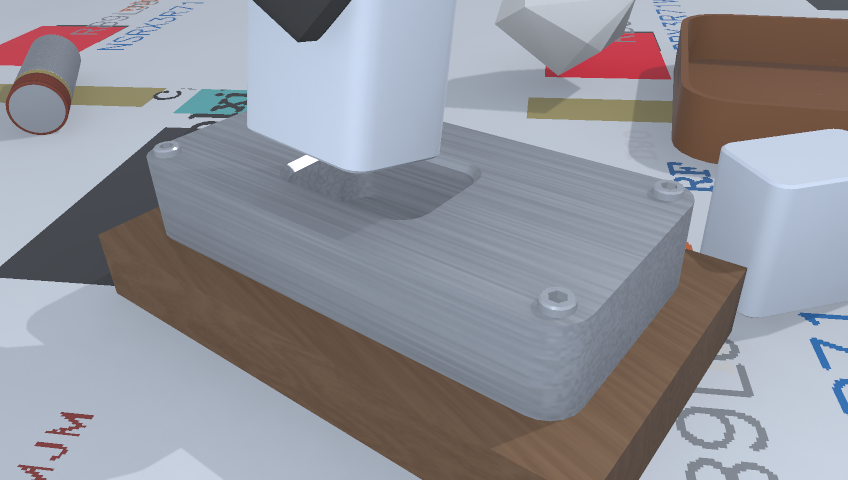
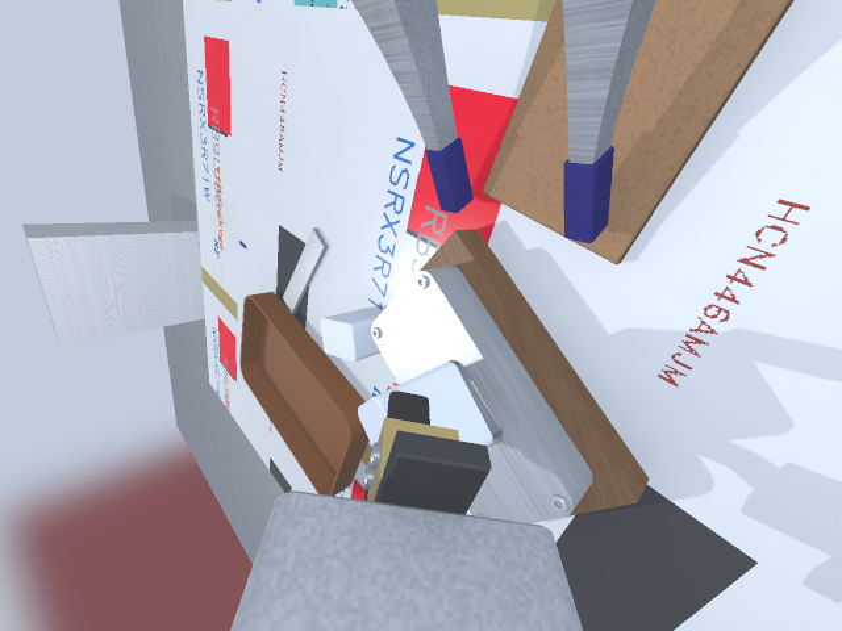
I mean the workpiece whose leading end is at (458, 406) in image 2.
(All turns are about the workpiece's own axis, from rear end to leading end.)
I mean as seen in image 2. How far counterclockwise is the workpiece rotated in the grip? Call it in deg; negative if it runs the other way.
-32.4
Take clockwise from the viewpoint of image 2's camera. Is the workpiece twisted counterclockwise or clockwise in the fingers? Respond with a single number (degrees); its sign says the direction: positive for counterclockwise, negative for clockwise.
-32.4
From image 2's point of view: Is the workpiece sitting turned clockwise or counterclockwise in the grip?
clockwise
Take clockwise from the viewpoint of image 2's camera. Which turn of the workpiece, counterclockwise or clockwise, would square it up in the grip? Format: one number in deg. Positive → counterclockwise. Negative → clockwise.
+32.4
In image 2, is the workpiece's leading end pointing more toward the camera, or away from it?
away
